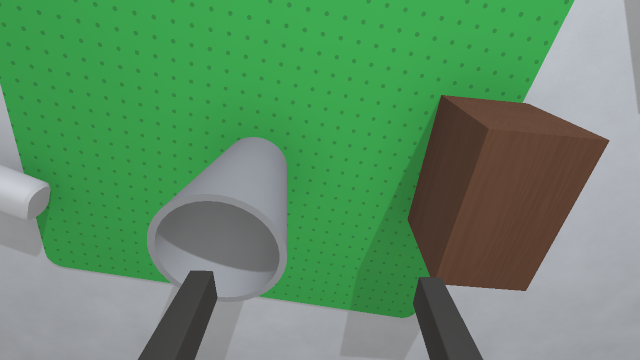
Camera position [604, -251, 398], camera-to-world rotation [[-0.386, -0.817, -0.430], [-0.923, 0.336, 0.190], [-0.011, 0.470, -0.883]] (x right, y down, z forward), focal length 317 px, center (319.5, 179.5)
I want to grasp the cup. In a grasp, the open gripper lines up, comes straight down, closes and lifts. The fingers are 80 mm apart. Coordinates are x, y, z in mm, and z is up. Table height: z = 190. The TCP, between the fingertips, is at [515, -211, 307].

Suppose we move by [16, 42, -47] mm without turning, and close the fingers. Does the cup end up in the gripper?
Yes
